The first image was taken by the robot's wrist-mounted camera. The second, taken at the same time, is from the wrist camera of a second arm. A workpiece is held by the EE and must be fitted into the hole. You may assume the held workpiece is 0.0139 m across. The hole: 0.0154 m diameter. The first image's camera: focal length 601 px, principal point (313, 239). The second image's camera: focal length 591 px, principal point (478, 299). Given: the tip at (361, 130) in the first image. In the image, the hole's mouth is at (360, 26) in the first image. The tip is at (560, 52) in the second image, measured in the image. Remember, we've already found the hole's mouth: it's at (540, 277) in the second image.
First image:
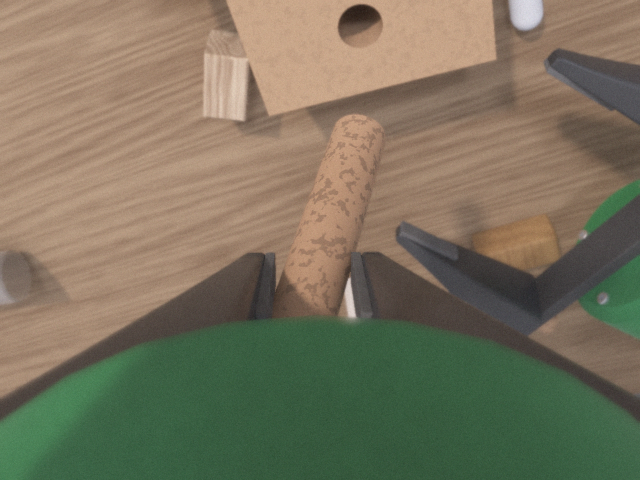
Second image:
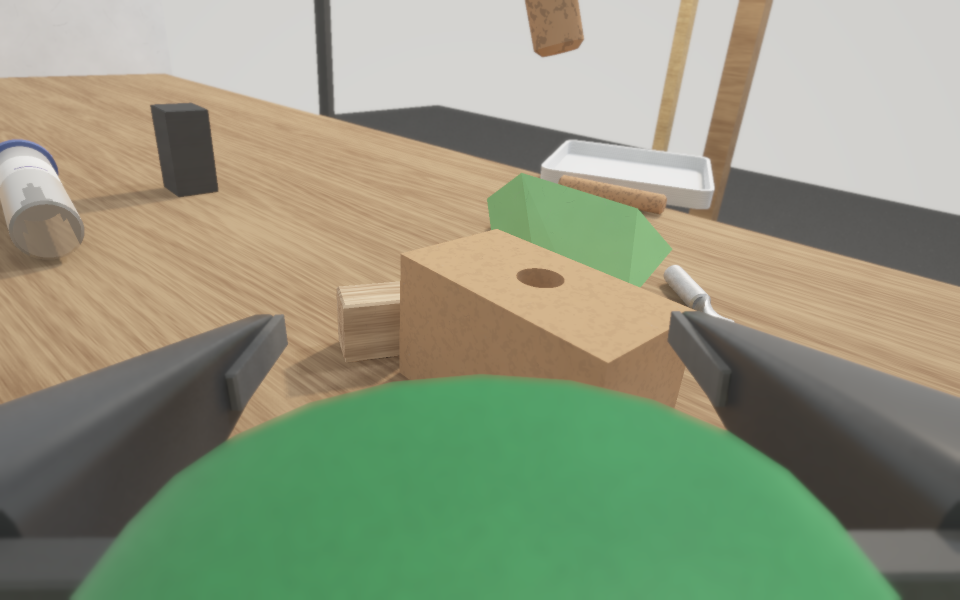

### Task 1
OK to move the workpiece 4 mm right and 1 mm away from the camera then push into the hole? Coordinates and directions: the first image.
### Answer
No. Swing the workpiece's back end 16.9° right and 7.6° towards the camera, pivoting on its tip. Then make that move, and push it straight in.
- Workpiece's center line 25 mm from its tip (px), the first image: (338, 202)
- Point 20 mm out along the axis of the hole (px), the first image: (364, 52)
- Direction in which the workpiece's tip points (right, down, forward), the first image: [0.26, -0.77, 0.58]
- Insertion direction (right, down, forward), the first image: [-0.01, -0.67, 0.74]
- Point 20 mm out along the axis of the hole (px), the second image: (547, 217)
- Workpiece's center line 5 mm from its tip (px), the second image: (556, 33)
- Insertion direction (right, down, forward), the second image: [-0.07, 0.89, 0.44]
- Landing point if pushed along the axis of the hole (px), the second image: (533, 272)
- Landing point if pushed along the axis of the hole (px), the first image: (348, 26)
